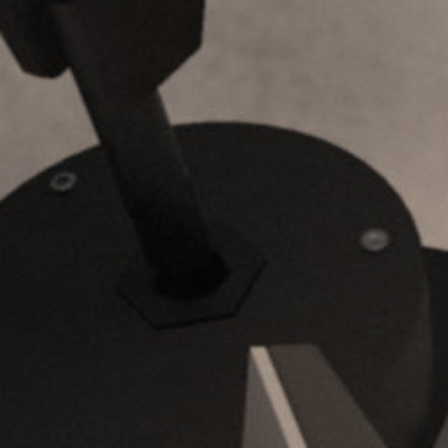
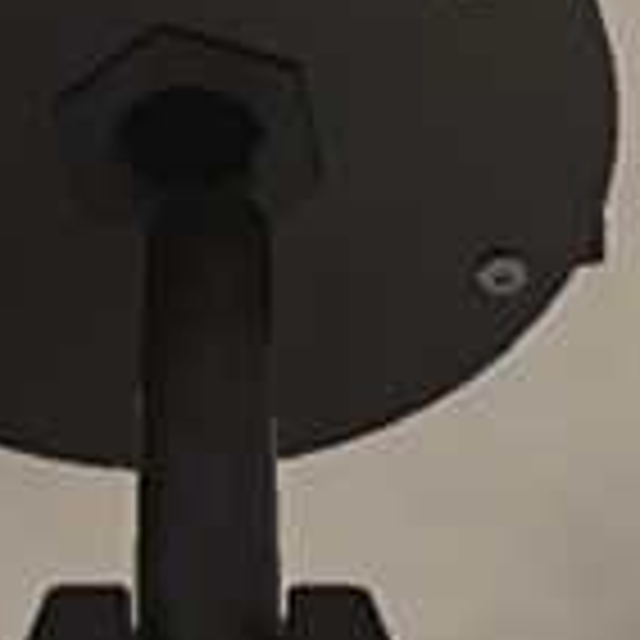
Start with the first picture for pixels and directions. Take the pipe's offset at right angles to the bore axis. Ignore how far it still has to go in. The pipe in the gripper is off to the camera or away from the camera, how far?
To the camera, 3.4 mm.
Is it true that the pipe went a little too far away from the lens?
No
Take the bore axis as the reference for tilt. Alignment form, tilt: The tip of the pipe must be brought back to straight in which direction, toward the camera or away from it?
The tip must be brought back 4° toward the camera.
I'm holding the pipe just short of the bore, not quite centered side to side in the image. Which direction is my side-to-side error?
Leftward.
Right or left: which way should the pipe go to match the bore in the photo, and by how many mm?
Right, 0.9 mm
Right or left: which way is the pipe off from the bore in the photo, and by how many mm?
Left, 0.9 mm
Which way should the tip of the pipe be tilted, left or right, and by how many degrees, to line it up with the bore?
Left, 4 degrees
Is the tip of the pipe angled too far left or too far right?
Too far right
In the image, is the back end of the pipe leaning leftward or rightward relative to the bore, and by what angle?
Leftward, 4°
